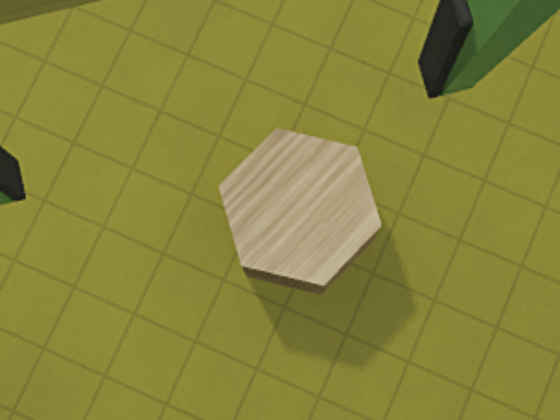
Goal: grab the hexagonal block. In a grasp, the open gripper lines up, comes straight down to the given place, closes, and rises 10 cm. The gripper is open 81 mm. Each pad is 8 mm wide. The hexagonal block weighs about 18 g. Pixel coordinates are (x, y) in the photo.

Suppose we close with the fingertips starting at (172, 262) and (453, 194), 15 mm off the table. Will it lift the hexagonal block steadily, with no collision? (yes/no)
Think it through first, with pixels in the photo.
Way in: clear.
The fingers overlap it by 7 mm from their tips.
Width at the pads: 39 mm
Once gripped, the pads press on it head-on.
Weight: about 18 g
Center of mass: (299, 214), 6 mm horizontally from the middle of where it's gripped
The pads can hold that.
Answer: yes
